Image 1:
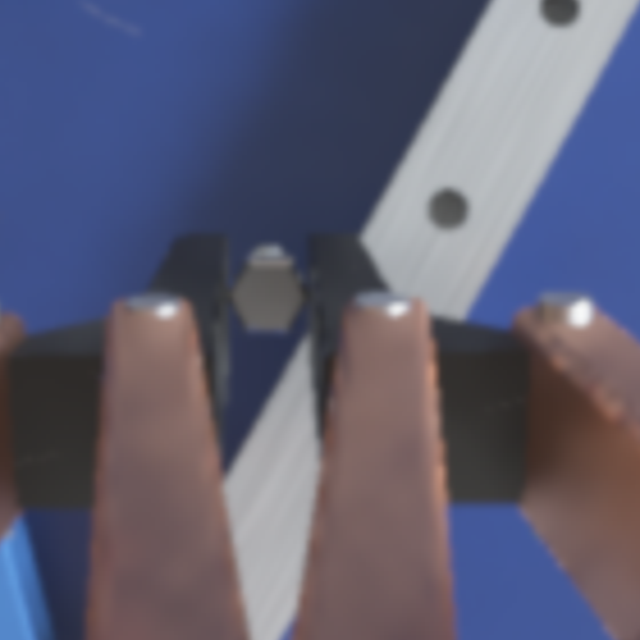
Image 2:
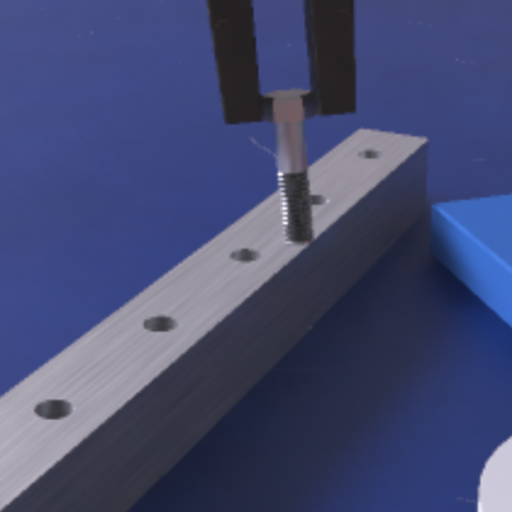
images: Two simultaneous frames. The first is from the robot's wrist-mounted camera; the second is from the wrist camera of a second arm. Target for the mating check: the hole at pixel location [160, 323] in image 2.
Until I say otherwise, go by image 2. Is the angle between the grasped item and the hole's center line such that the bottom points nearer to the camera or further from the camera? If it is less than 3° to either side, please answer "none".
nearer

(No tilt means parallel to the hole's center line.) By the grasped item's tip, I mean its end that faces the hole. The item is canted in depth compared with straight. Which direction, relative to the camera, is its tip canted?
Toward the camera

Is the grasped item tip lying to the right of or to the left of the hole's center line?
right

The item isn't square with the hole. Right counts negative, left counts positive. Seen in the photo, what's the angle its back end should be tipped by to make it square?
-5°

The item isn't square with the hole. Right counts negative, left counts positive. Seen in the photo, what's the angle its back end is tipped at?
5°

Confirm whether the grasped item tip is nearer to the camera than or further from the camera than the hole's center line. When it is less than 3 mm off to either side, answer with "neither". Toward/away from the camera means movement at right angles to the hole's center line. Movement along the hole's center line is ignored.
further

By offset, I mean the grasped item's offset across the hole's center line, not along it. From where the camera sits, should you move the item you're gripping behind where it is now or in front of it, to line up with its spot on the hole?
In front
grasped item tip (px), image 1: (267, 265)
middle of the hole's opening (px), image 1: (448, 209)
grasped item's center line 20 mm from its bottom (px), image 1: (267, 291)
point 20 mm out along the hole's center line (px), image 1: (453, 203)
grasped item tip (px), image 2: (299, 241)
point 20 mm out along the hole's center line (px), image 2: (157, 204)
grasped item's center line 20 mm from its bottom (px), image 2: (288, 117)
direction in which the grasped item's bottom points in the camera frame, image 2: [0.06, 0.99, 0.14]
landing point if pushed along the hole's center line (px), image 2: (298, 301)
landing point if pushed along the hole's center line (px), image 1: (274, 265)
